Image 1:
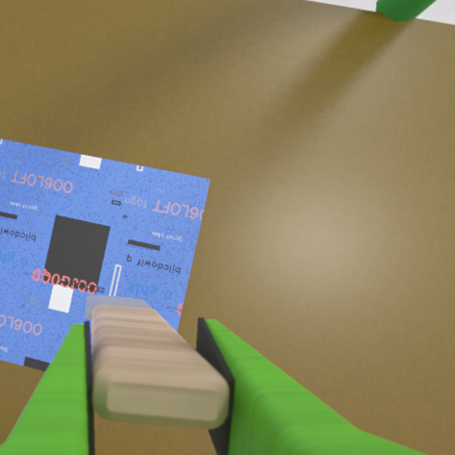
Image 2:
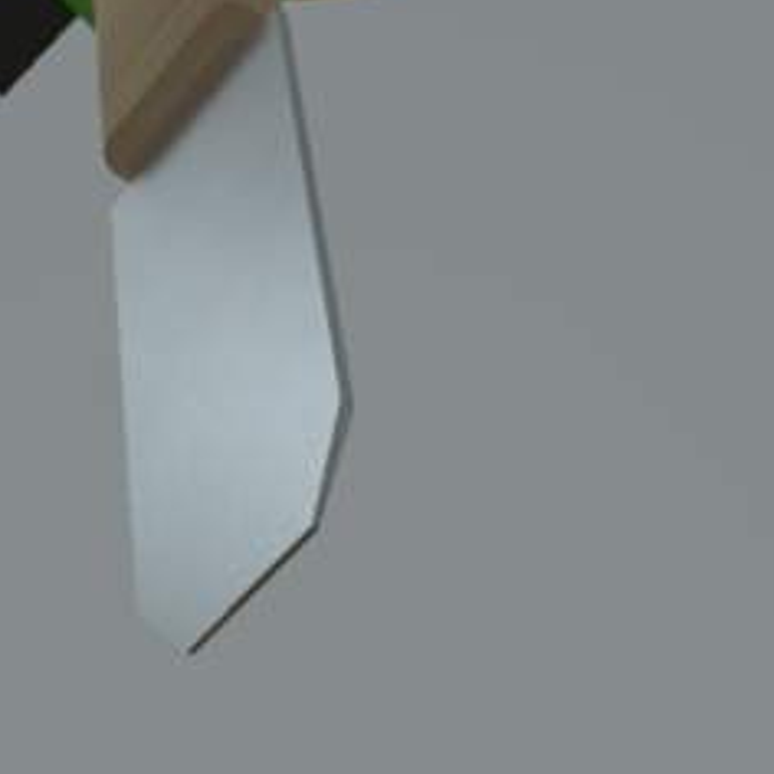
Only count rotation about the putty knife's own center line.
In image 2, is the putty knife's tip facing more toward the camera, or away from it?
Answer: toward
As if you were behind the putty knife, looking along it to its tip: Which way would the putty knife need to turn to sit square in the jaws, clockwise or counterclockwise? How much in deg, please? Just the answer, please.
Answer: counterclockwise, 6°
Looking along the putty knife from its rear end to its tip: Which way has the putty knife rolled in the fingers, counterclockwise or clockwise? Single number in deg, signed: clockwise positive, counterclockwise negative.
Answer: 6
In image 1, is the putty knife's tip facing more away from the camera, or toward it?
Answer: away
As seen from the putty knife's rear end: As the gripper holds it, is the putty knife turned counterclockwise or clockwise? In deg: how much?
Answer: clockwise, 6°
